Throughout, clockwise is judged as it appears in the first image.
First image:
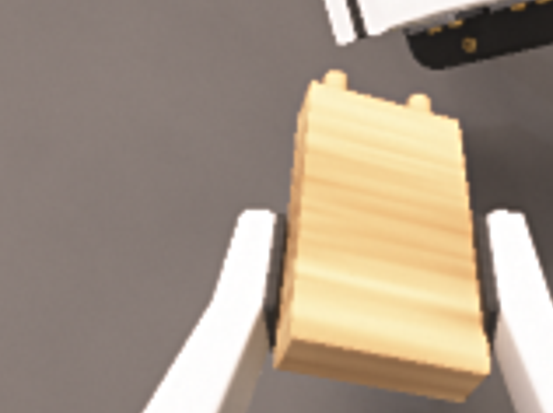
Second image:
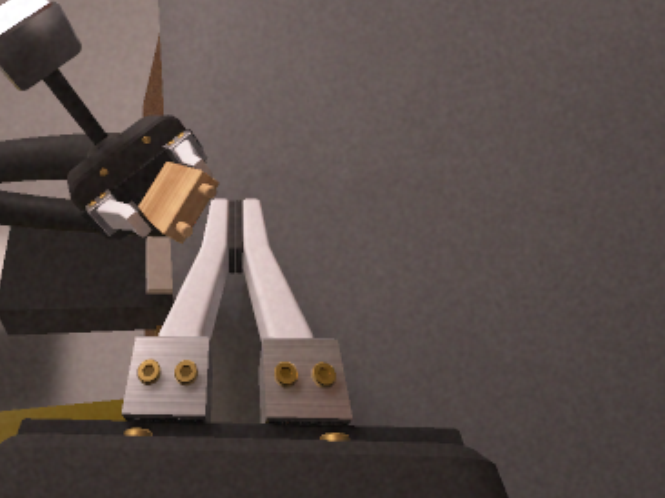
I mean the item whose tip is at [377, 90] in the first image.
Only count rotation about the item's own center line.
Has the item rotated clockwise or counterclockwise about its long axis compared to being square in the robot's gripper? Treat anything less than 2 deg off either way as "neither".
Clockwise
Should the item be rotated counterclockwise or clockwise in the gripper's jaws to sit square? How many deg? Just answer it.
Counterclockwise, 20 deg
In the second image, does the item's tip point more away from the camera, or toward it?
Toward
